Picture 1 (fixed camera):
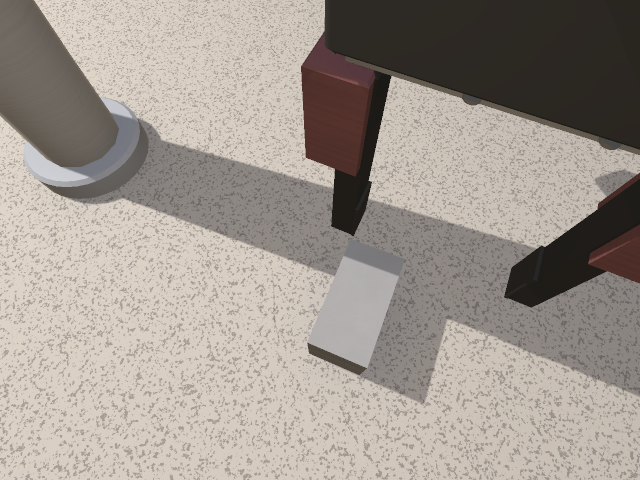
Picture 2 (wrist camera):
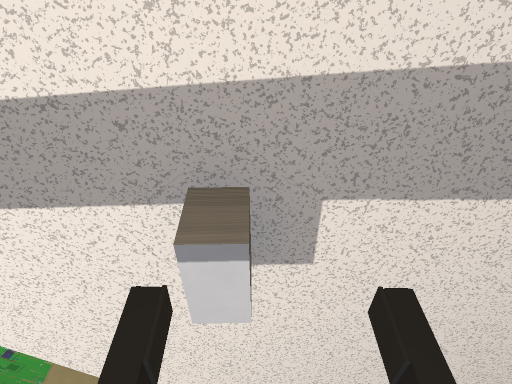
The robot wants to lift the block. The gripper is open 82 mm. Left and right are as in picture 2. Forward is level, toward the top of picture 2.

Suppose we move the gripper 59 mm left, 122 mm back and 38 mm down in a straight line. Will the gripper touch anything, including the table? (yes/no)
no
